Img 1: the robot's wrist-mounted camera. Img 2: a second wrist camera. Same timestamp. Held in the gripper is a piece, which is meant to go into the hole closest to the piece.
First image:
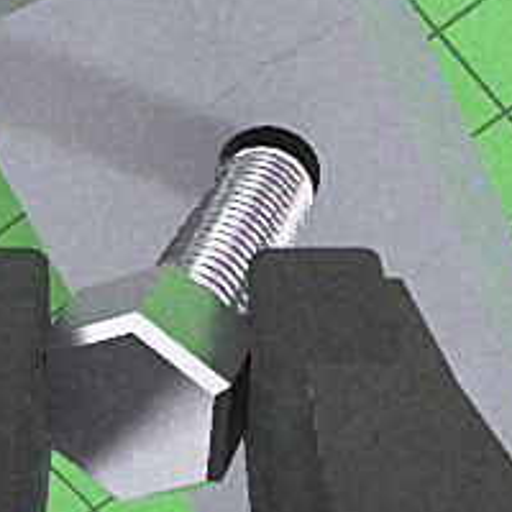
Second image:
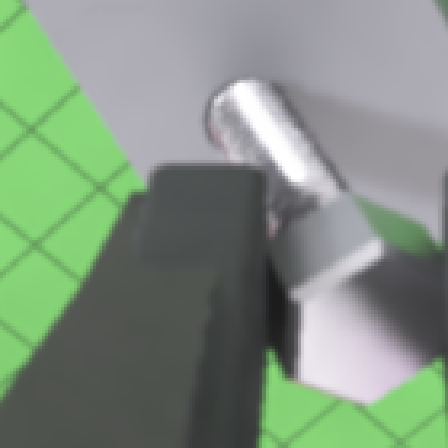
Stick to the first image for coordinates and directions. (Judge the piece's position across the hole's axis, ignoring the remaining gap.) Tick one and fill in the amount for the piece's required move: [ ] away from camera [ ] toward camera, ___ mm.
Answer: Toward camera, 0.7 mm

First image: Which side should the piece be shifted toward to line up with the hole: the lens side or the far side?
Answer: the lens side

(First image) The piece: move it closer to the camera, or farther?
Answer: Closer

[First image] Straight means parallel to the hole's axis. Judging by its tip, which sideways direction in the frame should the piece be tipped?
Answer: Left

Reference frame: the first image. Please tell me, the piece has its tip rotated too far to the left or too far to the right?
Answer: Too far to the right.
